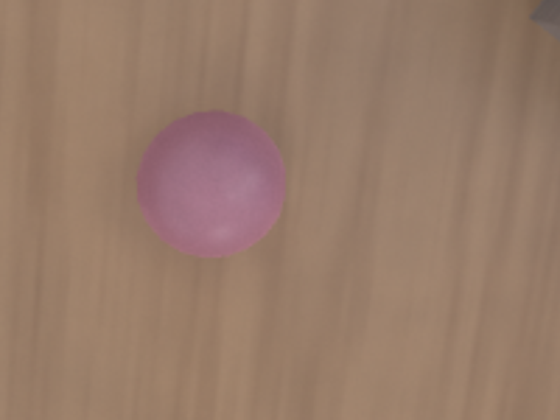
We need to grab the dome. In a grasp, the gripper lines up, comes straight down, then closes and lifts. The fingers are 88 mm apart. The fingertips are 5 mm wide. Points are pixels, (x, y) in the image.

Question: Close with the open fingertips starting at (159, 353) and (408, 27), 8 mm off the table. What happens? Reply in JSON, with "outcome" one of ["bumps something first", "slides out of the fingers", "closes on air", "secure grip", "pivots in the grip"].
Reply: {"outcome": "slides out of the fingers"}
